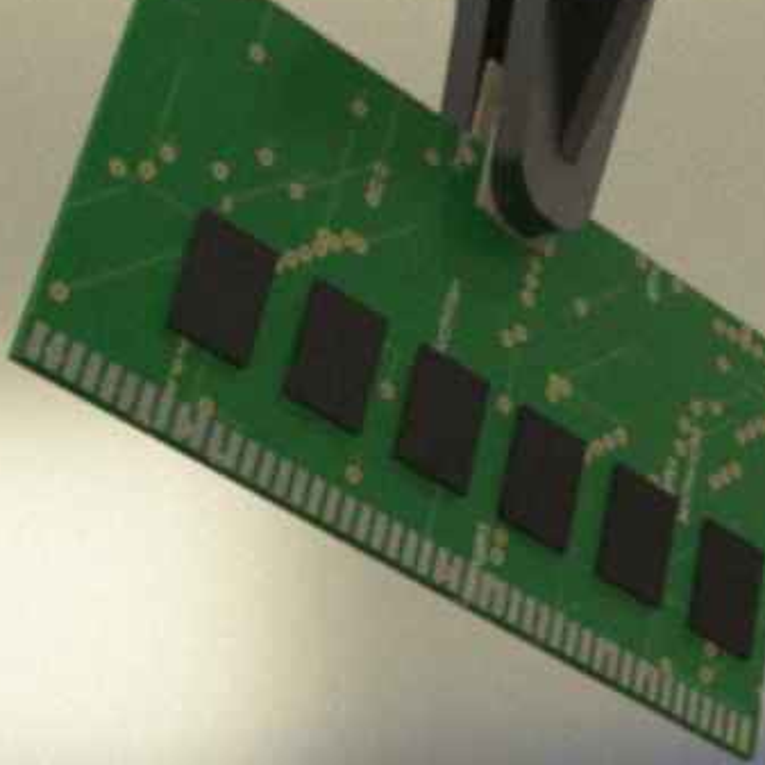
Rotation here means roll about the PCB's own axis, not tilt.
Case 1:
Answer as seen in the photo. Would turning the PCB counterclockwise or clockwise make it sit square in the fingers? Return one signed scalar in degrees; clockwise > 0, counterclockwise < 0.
6

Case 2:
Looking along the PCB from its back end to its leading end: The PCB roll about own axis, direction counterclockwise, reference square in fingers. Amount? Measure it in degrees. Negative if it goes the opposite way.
-6

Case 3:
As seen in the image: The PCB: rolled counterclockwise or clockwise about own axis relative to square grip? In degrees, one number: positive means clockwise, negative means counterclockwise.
-6
